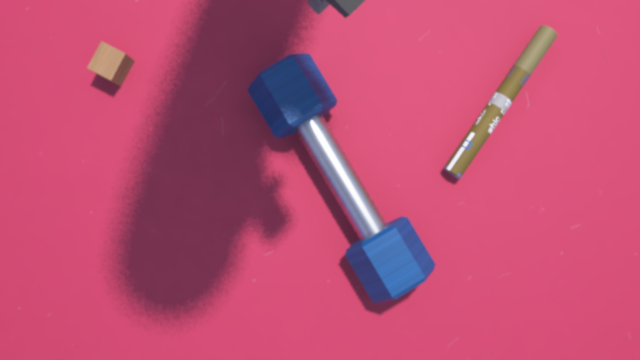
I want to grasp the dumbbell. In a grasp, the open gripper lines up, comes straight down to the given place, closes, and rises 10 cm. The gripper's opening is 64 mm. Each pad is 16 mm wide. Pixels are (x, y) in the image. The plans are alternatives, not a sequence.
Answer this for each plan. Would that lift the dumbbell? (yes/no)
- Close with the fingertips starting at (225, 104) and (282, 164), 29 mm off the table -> no
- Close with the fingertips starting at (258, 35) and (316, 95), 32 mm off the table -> no
